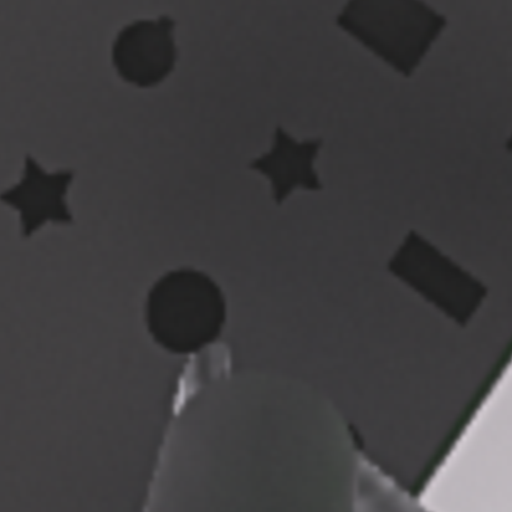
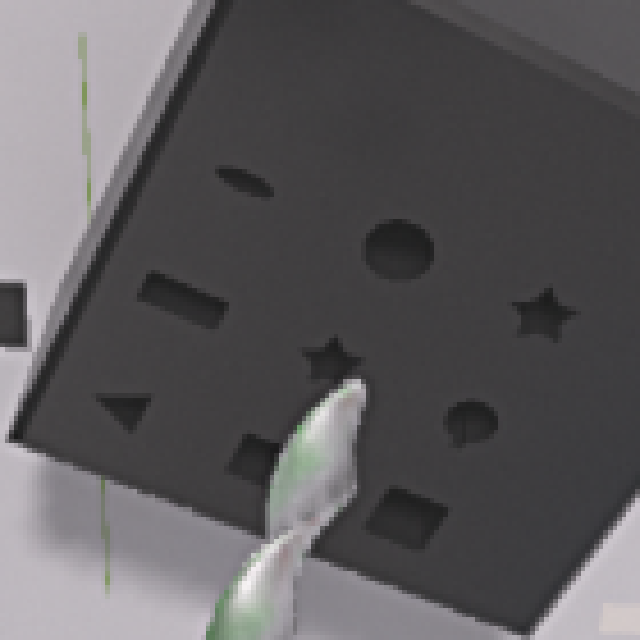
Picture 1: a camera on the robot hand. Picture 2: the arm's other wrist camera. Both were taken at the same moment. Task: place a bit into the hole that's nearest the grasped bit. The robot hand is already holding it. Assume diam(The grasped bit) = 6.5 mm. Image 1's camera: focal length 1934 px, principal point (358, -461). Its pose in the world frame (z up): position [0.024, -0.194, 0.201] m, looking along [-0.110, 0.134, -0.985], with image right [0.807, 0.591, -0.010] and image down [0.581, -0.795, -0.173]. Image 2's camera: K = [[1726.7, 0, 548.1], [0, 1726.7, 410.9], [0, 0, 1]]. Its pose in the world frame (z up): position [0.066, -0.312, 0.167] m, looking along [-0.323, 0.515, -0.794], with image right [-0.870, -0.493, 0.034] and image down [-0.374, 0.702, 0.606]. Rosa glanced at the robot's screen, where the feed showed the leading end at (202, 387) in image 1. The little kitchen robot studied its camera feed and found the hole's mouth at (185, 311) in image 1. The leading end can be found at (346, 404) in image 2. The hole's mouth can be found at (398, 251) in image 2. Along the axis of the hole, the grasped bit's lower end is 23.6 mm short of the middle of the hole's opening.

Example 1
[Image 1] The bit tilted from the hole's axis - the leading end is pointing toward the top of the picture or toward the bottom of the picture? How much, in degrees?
Unclear from this view: probably between 2° down and 31° down. A closer look or another angle would help.
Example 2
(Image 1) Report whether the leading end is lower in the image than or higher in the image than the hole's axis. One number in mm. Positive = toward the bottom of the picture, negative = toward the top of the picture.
0.3
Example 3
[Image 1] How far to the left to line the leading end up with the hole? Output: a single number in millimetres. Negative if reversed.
3.5
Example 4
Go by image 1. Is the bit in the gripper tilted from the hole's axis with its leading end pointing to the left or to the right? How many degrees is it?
Hard to tell from this view: probably between 28° left and 1° right. A closer look or another angle would help.
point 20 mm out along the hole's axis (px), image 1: (158, 370)
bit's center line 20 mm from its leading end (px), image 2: (272, 585)
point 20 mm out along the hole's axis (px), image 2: (390, 376)
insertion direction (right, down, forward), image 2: [-0.03, -0.61, 0.79]
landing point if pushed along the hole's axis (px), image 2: (361, 253)
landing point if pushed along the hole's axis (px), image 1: (227, 314)
